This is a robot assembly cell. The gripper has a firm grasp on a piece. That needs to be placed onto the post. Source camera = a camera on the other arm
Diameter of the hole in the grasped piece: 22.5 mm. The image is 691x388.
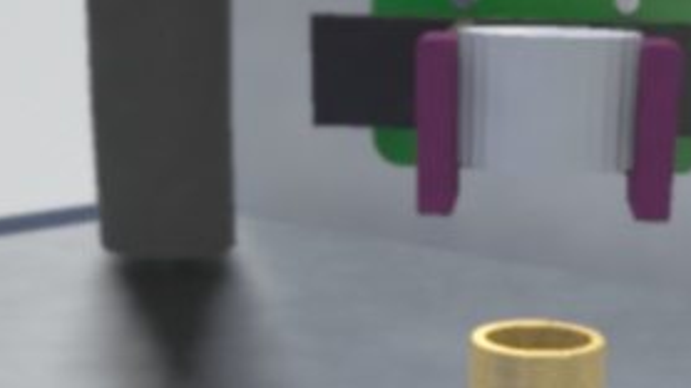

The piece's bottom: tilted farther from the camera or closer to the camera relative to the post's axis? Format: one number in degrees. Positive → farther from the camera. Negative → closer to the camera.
0
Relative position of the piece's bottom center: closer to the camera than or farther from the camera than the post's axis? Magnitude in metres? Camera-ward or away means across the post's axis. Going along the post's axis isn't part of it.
0.0000 m
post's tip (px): x=538, y=337
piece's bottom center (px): x=544, y=162
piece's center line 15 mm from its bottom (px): x=548, y=57
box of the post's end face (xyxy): [473, 322, 602, 354]
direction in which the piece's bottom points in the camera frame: [-0.03, 0.92, 0.38]
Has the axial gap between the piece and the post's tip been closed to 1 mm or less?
no
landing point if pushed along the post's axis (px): x=538, y=337
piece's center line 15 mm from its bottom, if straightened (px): x=548, y=57
